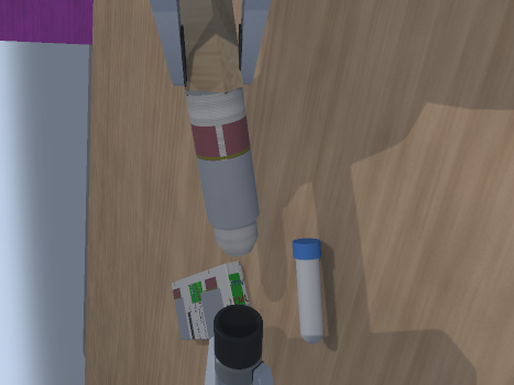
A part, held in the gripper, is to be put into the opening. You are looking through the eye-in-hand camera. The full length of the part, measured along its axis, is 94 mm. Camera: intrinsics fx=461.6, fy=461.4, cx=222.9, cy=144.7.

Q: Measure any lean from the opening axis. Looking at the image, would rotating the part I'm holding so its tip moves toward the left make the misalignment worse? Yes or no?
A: No

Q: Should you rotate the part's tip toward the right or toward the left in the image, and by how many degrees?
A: Toward the left, 8°

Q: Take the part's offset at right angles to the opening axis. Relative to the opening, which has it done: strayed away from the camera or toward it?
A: away

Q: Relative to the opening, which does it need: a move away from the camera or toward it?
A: toward

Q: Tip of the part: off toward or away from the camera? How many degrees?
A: Toward, 5°

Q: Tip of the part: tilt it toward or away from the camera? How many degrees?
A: Away, 5°

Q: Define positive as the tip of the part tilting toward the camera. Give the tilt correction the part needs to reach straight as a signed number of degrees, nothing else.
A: -5
